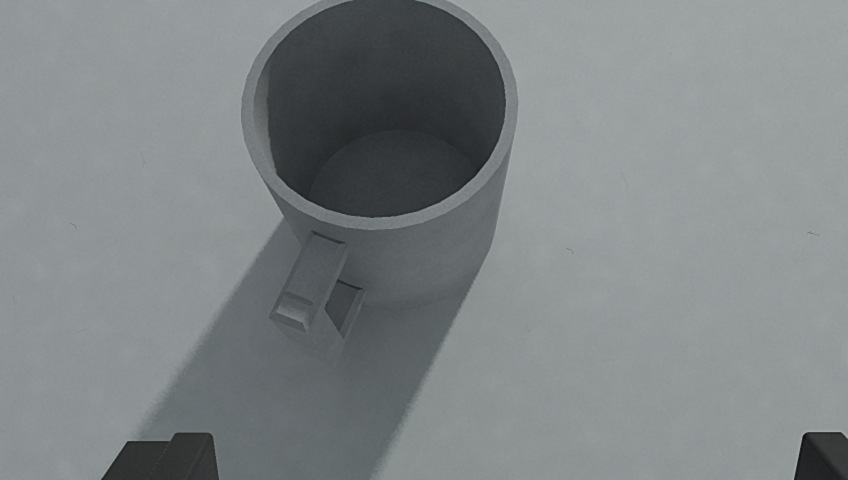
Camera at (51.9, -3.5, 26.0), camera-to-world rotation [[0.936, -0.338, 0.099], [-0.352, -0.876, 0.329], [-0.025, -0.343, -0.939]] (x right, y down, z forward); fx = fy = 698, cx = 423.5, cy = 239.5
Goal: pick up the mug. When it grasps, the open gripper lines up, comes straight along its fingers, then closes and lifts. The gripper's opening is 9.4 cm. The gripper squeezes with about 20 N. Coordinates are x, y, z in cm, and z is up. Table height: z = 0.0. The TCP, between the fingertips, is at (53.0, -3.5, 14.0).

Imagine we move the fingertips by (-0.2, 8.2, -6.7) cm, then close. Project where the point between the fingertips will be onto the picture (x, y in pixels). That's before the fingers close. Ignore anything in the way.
(367, 202)

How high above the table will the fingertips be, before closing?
7.3 cm

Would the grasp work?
Yes.
